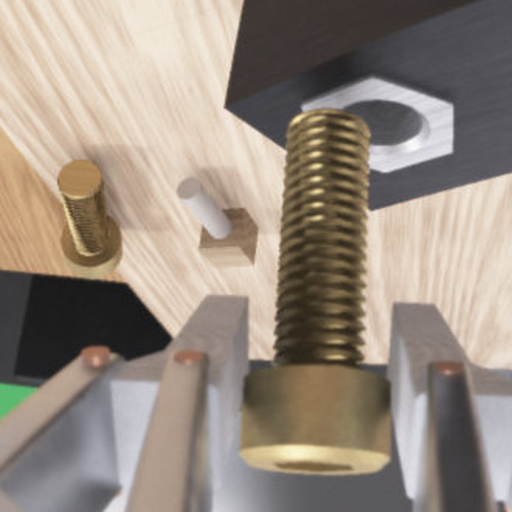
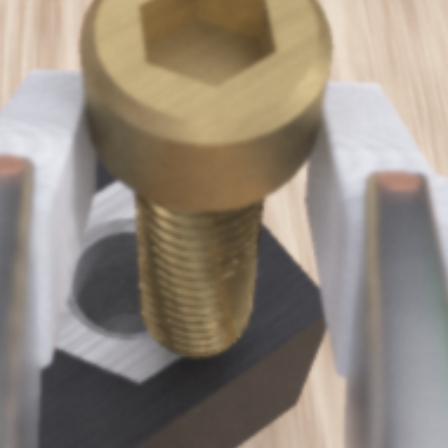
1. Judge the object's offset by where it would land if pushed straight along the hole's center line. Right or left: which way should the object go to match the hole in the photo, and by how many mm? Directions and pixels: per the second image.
Left, 12.6 mm

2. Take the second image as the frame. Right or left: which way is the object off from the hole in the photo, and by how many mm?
Right, 12.6 mm

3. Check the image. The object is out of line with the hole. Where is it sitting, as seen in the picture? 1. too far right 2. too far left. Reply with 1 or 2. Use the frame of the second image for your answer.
1

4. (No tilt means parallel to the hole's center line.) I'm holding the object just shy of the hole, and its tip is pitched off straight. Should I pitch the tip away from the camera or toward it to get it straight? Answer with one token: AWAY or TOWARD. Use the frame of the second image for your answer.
AWAY

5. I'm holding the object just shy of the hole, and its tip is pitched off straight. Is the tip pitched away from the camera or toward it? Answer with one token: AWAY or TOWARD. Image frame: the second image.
TOWARD

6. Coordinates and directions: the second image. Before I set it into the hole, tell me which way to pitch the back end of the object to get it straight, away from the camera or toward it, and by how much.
Toward the camera by 2.0°

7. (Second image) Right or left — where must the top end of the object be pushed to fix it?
It must be pushed to the right.

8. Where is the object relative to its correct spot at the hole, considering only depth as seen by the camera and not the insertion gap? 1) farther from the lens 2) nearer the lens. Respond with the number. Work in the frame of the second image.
2

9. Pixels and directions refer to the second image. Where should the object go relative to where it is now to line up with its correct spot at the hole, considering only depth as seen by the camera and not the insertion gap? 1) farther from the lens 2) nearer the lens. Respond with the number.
1

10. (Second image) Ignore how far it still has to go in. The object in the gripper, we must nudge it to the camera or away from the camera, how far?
Away from the camera, 9.0 mm.
